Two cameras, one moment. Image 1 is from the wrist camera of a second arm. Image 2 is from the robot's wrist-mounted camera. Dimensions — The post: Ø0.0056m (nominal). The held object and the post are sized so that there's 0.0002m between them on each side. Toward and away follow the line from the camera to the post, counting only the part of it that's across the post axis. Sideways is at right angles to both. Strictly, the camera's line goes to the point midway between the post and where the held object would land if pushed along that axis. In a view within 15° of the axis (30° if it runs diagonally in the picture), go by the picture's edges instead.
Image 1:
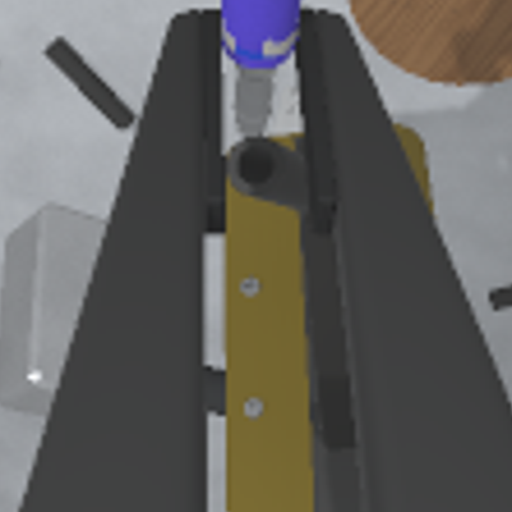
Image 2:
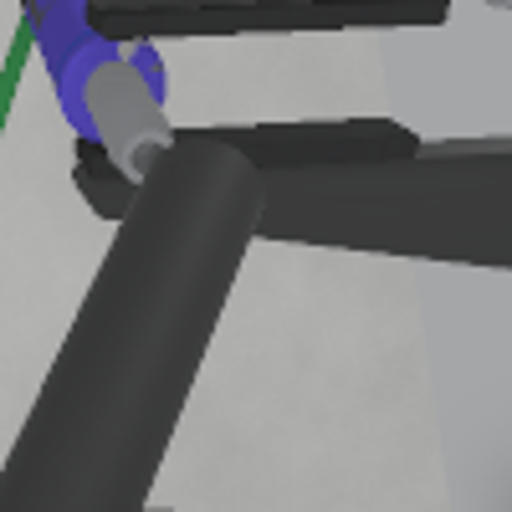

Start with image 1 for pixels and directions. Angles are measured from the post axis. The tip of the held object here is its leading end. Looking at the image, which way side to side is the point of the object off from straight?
Left

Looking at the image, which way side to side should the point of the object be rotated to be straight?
Right

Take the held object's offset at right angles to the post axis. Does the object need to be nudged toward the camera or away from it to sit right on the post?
Away from it

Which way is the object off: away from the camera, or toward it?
toward

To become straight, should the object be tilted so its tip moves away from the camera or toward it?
It should be tilted so its tip moves away from the camera.

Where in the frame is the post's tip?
(251, 125)

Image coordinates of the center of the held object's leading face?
(255, 165)

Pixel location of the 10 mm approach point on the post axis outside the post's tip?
(248, 159)

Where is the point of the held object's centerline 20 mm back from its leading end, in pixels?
(287, 178)

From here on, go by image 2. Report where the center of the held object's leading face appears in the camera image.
(204, 189)

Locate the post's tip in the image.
(147, 157)

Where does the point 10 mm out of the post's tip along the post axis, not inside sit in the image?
(168, 197)

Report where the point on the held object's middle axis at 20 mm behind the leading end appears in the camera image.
(128, 360)

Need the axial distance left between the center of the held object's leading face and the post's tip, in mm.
5.8

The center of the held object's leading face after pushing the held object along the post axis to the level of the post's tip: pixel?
(190, 166)

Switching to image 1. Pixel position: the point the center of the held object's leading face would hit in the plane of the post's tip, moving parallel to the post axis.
(257, 145)
